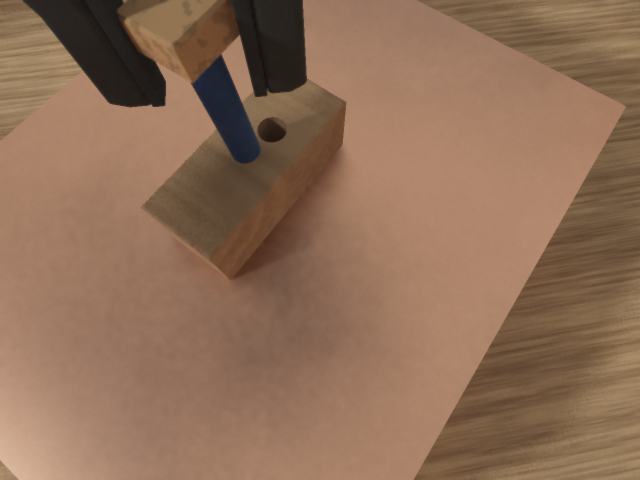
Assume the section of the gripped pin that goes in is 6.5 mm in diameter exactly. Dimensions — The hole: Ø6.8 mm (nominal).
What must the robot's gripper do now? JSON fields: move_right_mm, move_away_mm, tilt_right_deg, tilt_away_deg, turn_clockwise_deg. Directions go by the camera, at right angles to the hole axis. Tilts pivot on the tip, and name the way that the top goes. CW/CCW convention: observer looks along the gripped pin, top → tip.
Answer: {"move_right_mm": 6.8, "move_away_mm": 4.6, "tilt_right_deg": 5, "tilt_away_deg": -2, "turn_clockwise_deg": 0}
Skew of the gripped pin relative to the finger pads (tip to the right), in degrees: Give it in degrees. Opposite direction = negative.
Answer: 4.8
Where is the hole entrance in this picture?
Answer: (272, 129)
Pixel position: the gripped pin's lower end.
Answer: (247, 152)
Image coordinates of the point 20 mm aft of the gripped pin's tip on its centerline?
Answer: (215, 88)
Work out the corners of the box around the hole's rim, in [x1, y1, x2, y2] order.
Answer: [257, 117, 287, 142]
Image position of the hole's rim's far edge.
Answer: (268, 117)
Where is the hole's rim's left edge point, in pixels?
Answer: (257, 133)
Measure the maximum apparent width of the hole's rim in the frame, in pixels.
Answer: 30 px
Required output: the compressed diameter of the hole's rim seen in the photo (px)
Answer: 25 px
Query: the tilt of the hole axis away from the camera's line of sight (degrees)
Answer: 35.9 degrees
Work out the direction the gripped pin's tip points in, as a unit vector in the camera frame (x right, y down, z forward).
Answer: [0.09, 0.33, 0.94]
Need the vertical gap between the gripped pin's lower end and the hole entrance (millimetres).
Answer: 0.4 mm
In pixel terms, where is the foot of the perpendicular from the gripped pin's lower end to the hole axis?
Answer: (272, 128)
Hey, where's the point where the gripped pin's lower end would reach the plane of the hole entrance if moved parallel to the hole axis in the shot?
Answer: (247, 153)
